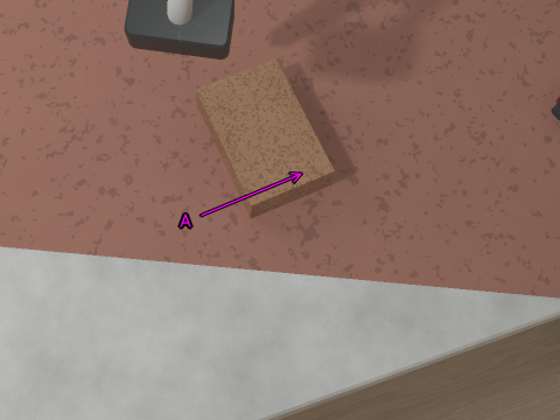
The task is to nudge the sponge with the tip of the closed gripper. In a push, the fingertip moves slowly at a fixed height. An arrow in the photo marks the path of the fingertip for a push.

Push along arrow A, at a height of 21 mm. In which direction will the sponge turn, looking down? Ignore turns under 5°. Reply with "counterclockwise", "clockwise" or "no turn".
counterclockwise
